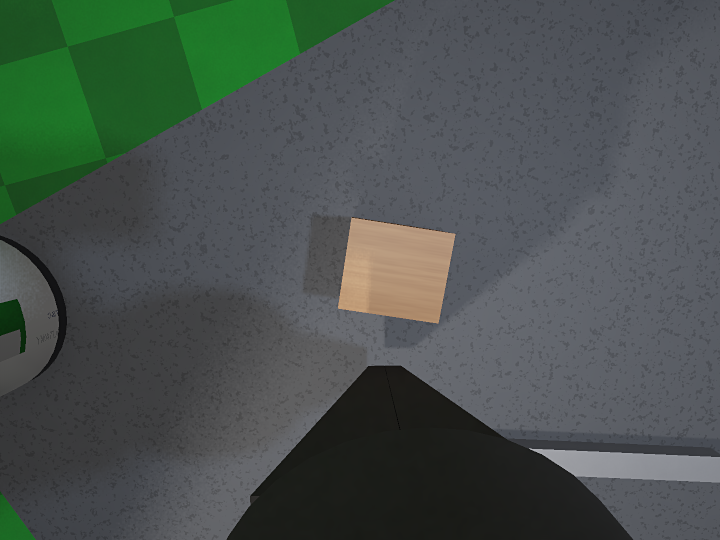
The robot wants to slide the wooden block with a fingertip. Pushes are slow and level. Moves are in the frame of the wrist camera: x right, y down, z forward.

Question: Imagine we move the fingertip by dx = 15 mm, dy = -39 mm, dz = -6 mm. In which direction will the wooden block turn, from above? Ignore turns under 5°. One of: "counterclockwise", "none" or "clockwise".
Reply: counterclockwise

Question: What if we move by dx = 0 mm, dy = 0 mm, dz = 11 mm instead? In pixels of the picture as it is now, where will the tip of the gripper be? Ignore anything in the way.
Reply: (382, 375)
